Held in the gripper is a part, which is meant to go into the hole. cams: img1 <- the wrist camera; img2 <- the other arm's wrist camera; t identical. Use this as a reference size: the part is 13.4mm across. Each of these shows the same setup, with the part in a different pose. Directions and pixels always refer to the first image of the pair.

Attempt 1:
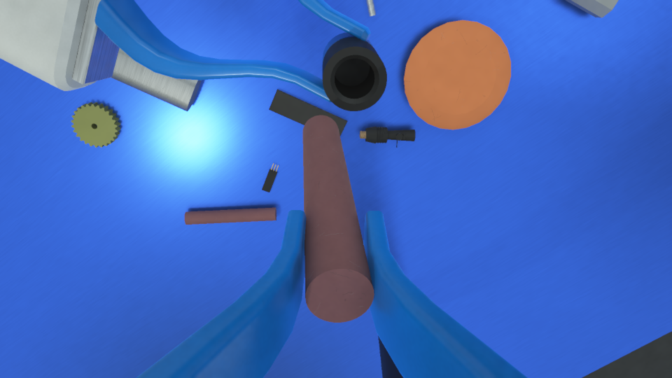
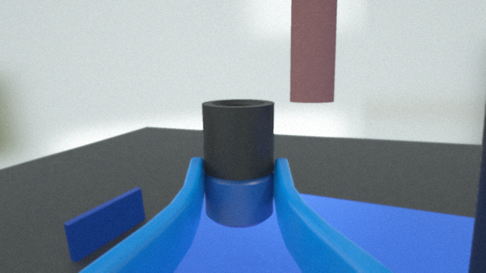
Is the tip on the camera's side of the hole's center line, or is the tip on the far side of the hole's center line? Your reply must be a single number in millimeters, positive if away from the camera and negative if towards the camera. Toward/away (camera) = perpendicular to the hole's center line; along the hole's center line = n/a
+17.9

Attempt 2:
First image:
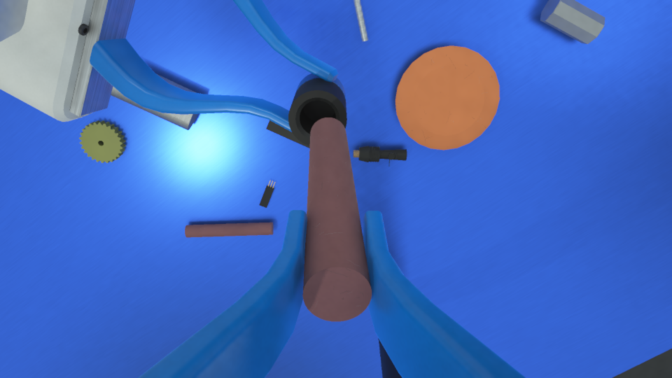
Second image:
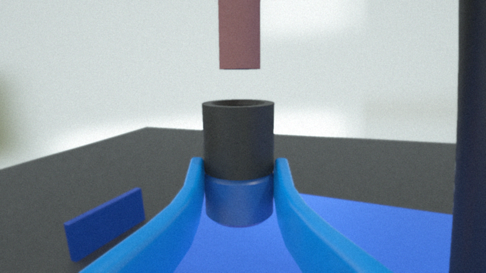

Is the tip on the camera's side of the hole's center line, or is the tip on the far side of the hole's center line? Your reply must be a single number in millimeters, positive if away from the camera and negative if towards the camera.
+2.3

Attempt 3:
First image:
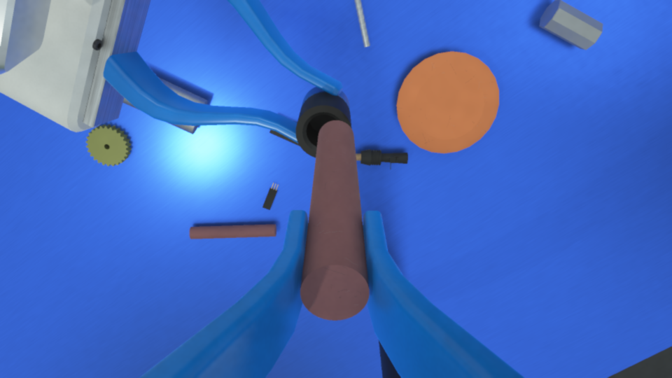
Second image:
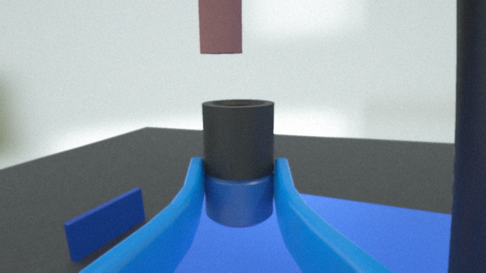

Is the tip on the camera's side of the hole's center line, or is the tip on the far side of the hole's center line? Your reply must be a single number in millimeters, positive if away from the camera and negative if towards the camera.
-3.6
